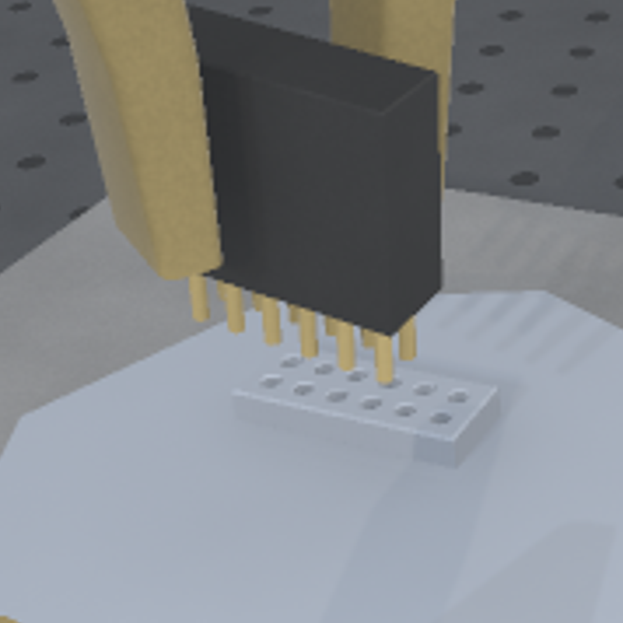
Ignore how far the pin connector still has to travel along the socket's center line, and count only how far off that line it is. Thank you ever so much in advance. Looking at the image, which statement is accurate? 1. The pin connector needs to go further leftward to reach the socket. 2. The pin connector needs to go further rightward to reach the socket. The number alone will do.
2
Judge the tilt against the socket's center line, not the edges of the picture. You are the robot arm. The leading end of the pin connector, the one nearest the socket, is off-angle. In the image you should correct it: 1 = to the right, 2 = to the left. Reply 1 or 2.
1
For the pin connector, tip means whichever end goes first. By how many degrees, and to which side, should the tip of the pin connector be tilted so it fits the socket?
5° to the right
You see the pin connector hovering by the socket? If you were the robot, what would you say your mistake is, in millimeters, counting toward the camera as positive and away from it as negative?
+13.5 mm
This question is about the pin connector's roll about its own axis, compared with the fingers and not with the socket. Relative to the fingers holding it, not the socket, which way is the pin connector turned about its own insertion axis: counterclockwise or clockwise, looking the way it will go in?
Counterclockwise
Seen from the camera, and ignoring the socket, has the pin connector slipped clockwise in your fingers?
No
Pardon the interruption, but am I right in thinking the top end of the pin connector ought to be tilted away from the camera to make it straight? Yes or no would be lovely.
Yes
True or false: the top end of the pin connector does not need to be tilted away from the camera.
False
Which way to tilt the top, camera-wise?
Away from the camera.
